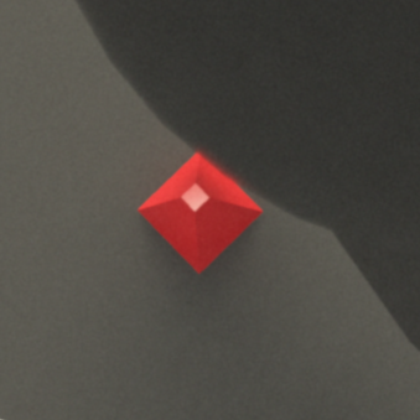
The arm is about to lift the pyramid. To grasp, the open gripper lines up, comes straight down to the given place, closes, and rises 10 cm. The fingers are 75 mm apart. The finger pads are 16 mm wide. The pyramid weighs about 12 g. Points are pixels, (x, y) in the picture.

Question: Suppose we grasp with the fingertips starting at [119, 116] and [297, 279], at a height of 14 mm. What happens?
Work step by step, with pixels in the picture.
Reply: Way in: clear.
The fingers overlap it by 24 mm from their tips.
Width at the pads: 20 mm
Once gripped, the pads press on it about 20° from head-on.
Weight: about 12 g
Center of mass: [198, 207], 3 mm horizontally from the middle of where it's gripped
The pads can hold that.
Answer: It's held firmly, and lifts cleanly.
